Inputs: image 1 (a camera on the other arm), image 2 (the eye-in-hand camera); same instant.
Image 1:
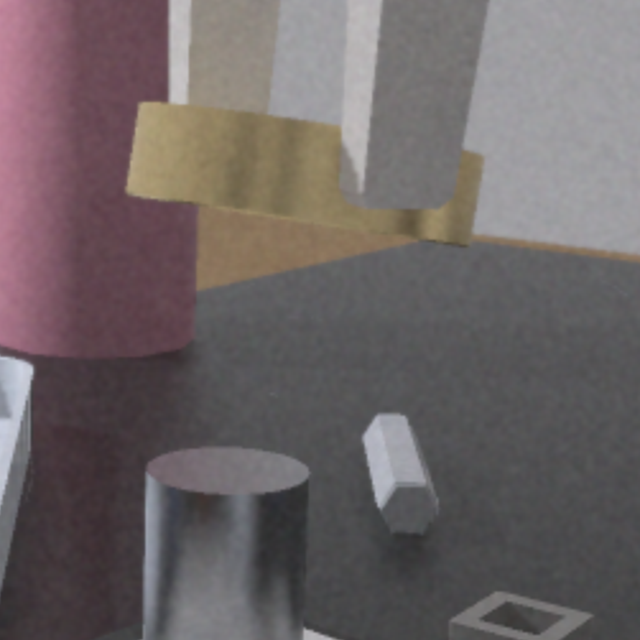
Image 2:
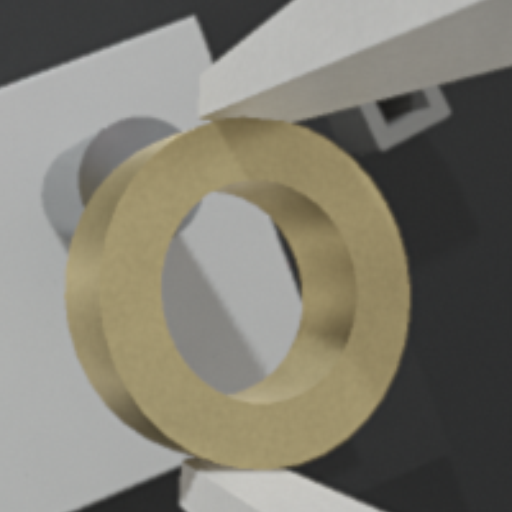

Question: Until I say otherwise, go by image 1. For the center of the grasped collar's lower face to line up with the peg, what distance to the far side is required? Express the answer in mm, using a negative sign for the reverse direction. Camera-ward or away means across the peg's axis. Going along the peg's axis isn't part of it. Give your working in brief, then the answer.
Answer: Image 1: leading end at [297, 221], peg at [227, 469]
Image 2: leading end at [214, 293], peg at [142, 181]
Let g be the gap along the axis, d the offset away from image 1's camera, and s the offset to the right in image 1
s ≈ 7.7 mm
In image 1 it looks 29.7 mm out along the axis: 0.96 g + 0.29 d - 0.01 s = 29.7
In image 2 it looks 16.3 mm across the axis (down is positive): -0.71 d + 0.7 s = 16.3
Solving: g = 35.7 mm, d = -15.4 mm
Answer: +15.4
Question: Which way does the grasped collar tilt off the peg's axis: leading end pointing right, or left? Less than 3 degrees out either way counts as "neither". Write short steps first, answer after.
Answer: Leading end at [297, 221]
10 mm back along its center line: [310, 137]
If it were straight, that would be at [300, 137]
The difference has a component of 10.5 px right
At about 8.46 px/mm, that's 10.5 / 8.46 = 1.2 mm
Its rear end leans asin(1.2 / 10) = 7° that way, so its leading end points left
Answer: left
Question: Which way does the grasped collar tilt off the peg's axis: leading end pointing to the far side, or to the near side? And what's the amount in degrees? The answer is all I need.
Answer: near side, 8 degrees
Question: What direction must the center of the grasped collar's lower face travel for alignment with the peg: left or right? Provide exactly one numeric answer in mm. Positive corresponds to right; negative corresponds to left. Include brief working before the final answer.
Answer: Leading end at [297, 221], peg at [227, 469]
Gap along the axis ≈ 35.6 mm
Pushed straight on, it lands at [287, 507]
Its miss has a component of 60.3 px right
Scale that way ≈ 7.83 px/mm
Offset = 60.3 / 7.83 = 7.7 mm
Answer: -7.7
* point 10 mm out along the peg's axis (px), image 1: [229, 396]
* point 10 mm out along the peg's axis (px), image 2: [159, 176]
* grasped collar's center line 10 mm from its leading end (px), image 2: [258, 291]
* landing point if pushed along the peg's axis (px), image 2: [138, 285]
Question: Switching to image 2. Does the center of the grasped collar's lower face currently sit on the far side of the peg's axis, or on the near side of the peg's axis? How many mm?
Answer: near side, 2.2 mm
